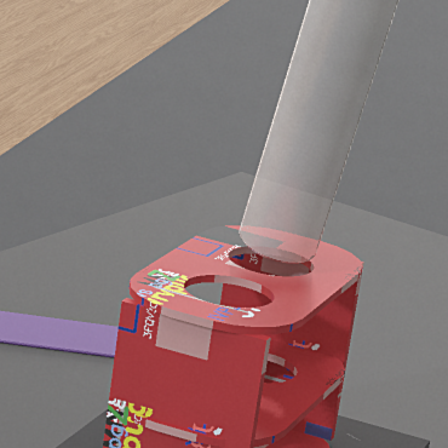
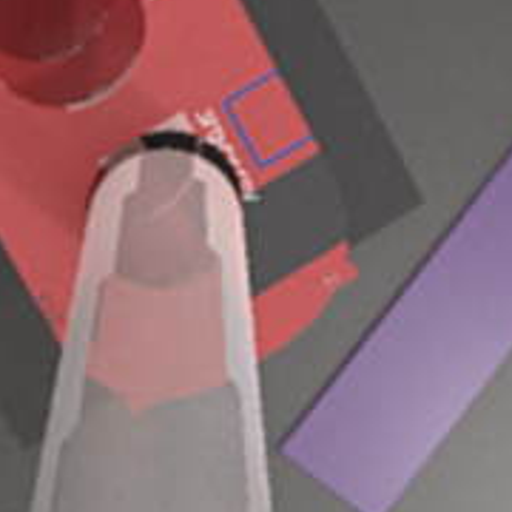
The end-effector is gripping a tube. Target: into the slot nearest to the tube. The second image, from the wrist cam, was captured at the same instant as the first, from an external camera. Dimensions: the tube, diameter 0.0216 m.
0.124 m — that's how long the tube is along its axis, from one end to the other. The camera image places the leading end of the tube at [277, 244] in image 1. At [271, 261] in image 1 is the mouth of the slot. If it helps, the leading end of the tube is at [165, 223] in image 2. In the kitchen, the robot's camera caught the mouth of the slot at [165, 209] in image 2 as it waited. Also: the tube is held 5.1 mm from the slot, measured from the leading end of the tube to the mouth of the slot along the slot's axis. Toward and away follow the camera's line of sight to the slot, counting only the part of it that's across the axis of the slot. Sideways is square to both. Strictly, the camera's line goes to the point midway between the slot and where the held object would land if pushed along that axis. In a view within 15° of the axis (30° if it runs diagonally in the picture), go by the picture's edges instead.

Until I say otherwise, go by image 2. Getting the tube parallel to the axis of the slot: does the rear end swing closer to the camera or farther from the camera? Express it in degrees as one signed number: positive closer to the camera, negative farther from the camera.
-6
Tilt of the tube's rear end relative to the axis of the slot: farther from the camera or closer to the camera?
closer
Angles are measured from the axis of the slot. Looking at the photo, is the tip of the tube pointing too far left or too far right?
It's pointing too far right.
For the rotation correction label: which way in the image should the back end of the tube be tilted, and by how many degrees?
Right, 10°
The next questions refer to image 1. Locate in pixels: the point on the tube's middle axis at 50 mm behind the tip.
[329, 78]
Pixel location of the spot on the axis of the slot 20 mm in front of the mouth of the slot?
[282, 190]
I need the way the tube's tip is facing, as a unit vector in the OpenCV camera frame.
[-0.30, 0.83, 0.47]
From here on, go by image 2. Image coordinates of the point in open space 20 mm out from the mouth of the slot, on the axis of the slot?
[193, 256]
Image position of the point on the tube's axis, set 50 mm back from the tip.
[158, 365]
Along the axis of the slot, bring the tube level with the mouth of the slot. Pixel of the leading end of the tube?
[158, 211]
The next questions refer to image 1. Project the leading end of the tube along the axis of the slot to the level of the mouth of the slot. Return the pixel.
[274, 262]
